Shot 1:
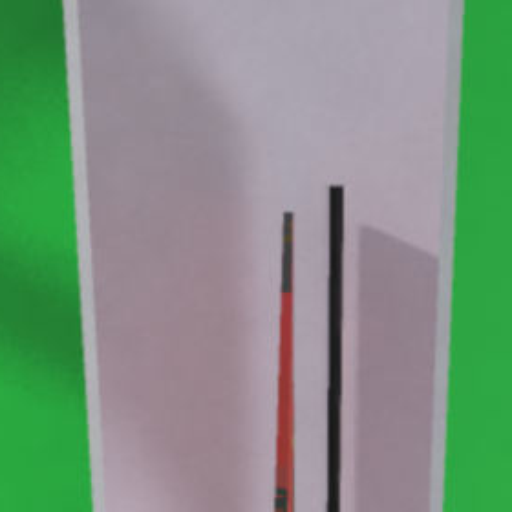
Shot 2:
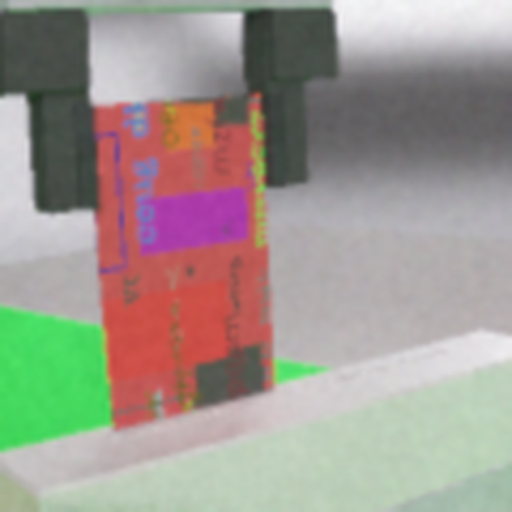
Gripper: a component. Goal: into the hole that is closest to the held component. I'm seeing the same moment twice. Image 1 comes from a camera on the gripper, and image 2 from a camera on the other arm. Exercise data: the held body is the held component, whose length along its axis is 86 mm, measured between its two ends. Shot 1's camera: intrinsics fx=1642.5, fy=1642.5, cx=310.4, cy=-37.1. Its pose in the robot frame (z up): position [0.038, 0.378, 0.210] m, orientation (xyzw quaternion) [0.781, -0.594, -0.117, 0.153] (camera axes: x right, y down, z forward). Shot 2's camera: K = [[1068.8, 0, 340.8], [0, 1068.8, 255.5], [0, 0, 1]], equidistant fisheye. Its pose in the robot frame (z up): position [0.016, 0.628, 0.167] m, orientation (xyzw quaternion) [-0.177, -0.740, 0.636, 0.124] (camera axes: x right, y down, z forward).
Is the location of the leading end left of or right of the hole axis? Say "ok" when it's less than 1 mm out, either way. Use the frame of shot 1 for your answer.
left
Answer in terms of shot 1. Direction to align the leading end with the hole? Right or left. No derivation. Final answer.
right
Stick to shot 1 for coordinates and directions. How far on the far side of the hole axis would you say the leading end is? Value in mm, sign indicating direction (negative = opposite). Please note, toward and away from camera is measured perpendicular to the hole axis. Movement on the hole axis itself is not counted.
0
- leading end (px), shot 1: [289, 450]
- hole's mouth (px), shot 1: [334, 427]
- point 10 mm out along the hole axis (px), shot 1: [335, 495]
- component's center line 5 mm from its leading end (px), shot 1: [289, 485]
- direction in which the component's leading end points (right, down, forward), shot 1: [0.00, -0.38, 0.93]
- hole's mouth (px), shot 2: [190, 418]
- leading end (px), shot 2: [197, 409]
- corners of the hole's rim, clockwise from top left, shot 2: [107, 438], [263, 398], [266, 399], [110, 439]
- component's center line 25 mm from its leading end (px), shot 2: [191, 322]
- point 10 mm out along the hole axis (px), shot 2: [187, 384]
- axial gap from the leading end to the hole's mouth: 4 mm
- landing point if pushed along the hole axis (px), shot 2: [198, 421]
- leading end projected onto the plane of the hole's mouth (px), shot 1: [290, 427]
